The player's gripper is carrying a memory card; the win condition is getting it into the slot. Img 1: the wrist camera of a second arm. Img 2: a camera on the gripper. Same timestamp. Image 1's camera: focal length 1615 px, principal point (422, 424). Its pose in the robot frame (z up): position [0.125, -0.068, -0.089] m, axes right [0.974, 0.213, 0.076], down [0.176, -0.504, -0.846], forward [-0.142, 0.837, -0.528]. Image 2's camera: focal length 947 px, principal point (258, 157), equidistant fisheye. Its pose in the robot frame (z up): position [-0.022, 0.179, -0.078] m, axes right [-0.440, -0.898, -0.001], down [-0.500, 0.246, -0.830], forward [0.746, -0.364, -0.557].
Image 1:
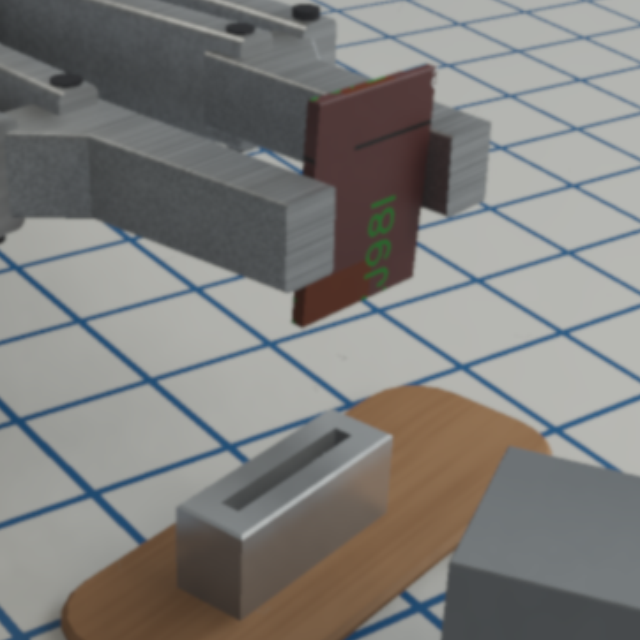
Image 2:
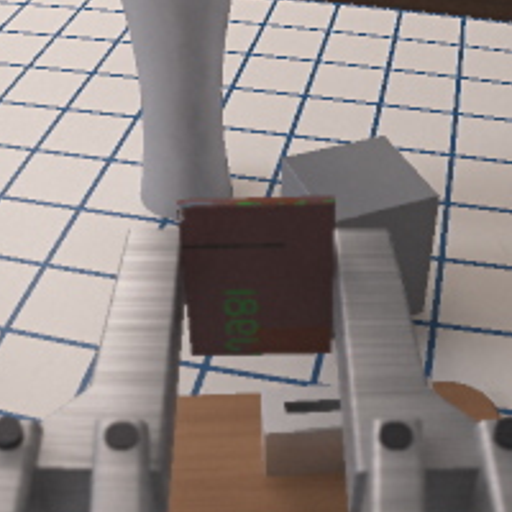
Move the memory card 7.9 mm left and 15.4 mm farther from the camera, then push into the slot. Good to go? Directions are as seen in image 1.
No. That move goes the wrong way. Roll the memory card 3° counterclockwise, as seen from its rear end. Move the memory card 7.9 mm left and 15.4 mm closer to the camera. Then guide it straight in.
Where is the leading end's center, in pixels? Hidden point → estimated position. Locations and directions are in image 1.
(354, 300)
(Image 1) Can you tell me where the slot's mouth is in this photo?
(289, 467)
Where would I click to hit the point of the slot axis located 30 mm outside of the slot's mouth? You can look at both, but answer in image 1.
(296, 273)
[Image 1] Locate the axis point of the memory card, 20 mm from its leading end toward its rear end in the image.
(366, 167)
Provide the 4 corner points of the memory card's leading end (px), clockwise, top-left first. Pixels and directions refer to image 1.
(290, 324), (401, 273), (413, 278), (302, 329)
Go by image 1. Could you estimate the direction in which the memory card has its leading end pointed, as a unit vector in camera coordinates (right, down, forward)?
[-0.11, 0.85, 0.52]
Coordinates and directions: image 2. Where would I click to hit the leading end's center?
(261, 351)
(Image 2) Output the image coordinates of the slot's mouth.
(350, 404)
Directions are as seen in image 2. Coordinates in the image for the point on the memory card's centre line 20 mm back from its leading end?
(258, 262)
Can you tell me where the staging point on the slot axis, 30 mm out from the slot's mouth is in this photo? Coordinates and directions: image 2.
(361, 286)
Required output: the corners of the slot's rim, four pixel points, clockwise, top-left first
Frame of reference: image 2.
(284, 401), (413, 393), (416, 405), (285, 414)
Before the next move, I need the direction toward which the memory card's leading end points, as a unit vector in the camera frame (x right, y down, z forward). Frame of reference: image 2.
[0.03, 0.84, 0.54]
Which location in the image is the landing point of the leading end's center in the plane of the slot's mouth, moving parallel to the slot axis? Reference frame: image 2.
(261, 420)
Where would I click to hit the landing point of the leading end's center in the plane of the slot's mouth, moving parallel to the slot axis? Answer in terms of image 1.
(347, 412)
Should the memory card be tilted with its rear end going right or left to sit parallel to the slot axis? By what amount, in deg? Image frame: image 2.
2° right
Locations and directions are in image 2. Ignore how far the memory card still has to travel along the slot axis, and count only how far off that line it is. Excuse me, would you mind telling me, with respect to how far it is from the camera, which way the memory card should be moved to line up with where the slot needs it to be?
Farther from the camera
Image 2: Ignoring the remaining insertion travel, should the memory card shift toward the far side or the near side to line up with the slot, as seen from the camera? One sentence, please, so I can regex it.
It should shift toward the far side.
